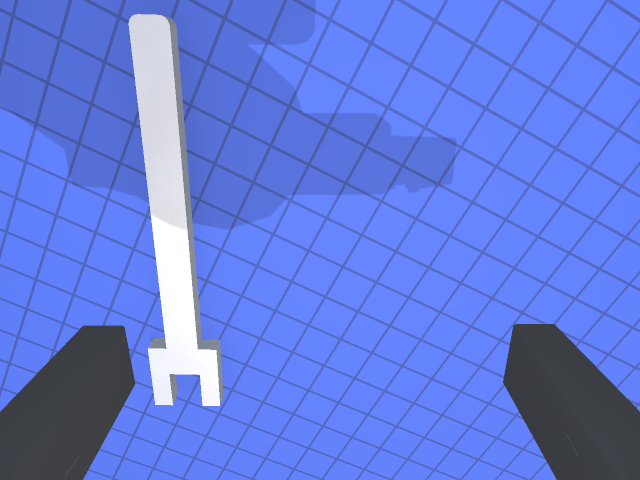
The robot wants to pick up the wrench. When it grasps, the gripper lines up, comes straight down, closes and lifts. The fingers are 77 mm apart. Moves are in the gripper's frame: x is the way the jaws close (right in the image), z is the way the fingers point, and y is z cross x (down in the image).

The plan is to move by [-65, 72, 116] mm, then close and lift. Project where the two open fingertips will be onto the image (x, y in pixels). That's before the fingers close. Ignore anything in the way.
[107, 334] and [264, 333]

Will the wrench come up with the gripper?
Yes.
